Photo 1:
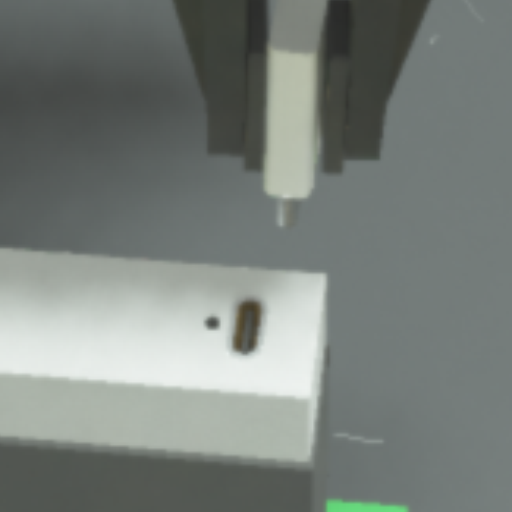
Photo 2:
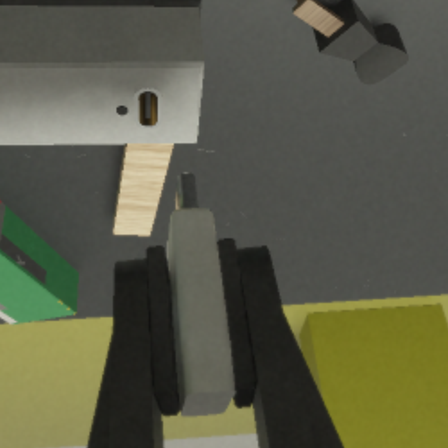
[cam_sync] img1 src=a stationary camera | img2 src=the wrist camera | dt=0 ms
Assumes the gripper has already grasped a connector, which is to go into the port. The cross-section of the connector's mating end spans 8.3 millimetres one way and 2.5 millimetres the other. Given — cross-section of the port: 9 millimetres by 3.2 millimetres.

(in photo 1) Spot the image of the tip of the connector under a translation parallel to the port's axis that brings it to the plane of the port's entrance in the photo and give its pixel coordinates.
(290, 305)
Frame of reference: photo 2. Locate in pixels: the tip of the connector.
(184, 187)
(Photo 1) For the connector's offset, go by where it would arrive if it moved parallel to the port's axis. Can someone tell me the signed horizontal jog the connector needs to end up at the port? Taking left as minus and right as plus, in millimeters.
-5.6 mm
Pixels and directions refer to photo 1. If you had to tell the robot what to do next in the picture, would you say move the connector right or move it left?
I'd say move it left.
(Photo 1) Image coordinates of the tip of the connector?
(290, 204)
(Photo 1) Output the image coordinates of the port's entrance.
(247, 327)
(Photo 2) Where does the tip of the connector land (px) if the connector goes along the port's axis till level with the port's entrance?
(178, 92)
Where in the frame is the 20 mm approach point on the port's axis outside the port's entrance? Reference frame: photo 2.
(150, 209)
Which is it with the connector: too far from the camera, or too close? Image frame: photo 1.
Too far from the camera, 3.5 mm.
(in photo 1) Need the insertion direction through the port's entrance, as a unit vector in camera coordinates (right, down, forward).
[0.00, 0.59, 0.81]
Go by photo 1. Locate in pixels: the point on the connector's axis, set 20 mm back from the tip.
(295, 85)
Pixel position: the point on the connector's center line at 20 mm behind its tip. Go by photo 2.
(198, 317)
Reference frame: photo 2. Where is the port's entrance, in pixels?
(148, 109)
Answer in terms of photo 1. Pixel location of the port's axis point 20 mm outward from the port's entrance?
(244, 220)
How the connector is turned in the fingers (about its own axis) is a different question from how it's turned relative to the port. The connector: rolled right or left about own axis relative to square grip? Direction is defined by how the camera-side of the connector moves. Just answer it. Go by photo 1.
Left
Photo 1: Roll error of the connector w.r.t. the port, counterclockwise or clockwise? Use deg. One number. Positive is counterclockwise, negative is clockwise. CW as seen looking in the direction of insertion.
-2
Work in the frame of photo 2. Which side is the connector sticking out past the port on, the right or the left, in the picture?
right
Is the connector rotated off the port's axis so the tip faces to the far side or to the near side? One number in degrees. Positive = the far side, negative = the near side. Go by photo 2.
0
